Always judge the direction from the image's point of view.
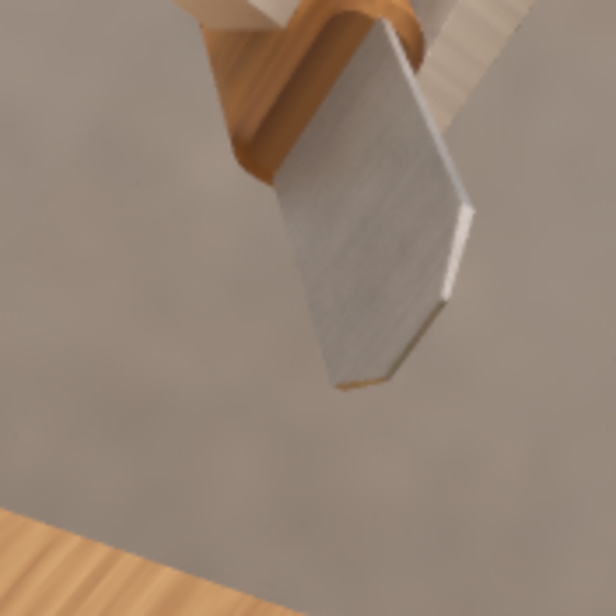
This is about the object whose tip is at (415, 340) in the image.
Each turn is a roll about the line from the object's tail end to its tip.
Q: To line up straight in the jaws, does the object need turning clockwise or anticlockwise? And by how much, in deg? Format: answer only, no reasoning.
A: 7° clockwise
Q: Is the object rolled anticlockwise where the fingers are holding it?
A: yes
